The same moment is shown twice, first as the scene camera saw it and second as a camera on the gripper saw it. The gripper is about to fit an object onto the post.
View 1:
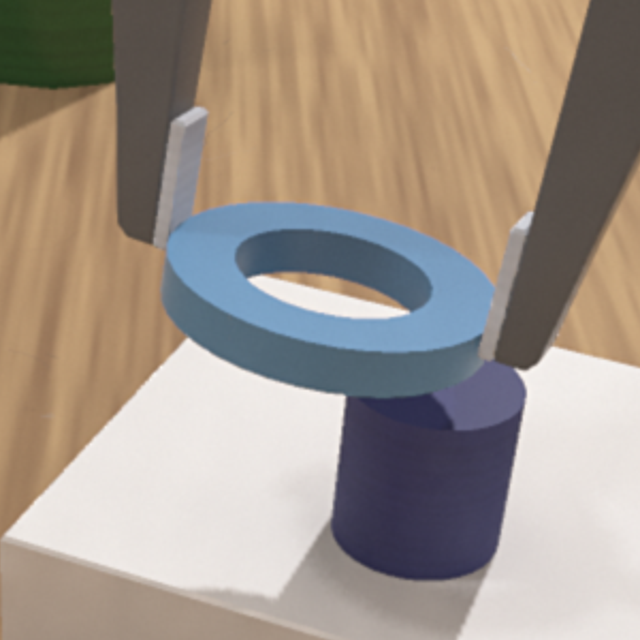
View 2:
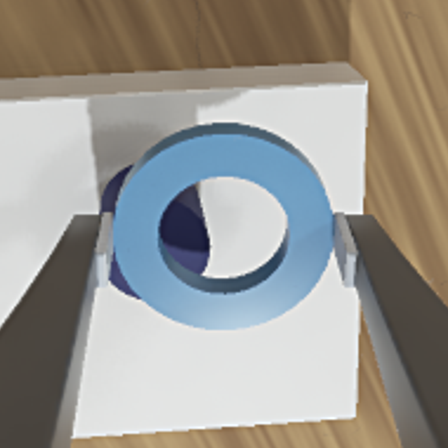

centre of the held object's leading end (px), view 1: (324, 316)
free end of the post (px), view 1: (437, 382)
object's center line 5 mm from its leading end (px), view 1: (331, 282)
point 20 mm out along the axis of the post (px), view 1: (456, 253)
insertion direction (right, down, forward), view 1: [-0.05, 0.78, 0.63]
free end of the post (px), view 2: (154, 250)
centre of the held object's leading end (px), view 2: (222, 222)
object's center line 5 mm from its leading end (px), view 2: (223, 233)
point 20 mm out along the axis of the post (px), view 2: (158, 289)
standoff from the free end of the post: 12 mm
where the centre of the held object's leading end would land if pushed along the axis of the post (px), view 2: (216, 202)
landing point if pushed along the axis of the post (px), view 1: (316, 391)
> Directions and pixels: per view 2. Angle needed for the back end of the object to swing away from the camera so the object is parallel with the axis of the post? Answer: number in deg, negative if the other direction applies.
-4
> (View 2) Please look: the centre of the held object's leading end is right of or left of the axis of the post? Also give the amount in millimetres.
16 mm right
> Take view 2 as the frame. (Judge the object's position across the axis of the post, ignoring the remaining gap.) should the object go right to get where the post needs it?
no
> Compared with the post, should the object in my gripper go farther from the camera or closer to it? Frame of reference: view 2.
It should go farther from the camera.
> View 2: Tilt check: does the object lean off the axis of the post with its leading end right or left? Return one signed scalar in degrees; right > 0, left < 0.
5
